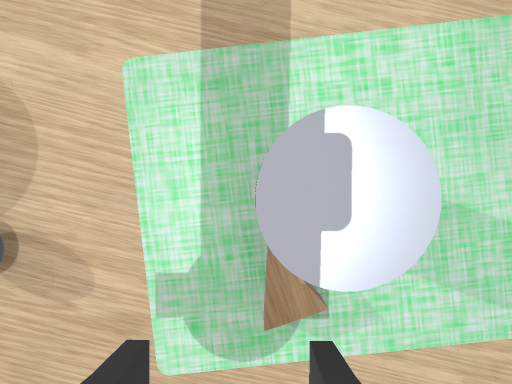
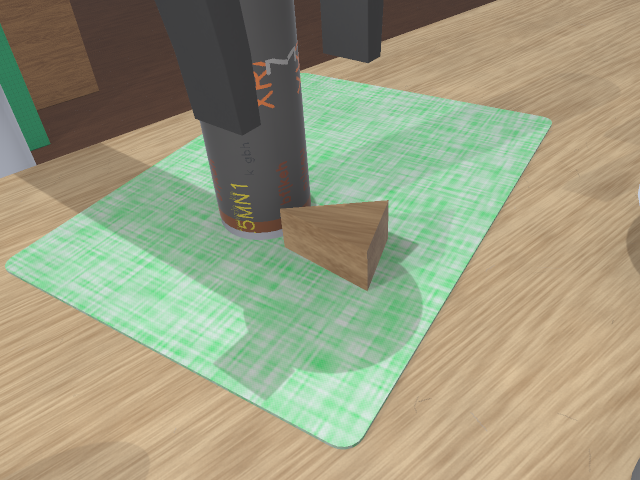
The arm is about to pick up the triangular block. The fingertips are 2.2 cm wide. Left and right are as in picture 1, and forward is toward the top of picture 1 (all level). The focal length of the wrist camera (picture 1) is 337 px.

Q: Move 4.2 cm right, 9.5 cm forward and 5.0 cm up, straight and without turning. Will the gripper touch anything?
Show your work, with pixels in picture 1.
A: Path of the gripper's tip: (229, 369) to (399, 70)
Height above the table: 10.5 cm to 15.5 cm
After 3.6 cm, a finger hits the can at (372, 287).
Answer: Yes

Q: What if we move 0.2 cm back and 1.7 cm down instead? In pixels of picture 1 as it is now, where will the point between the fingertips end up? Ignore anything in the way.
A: (232, 352)
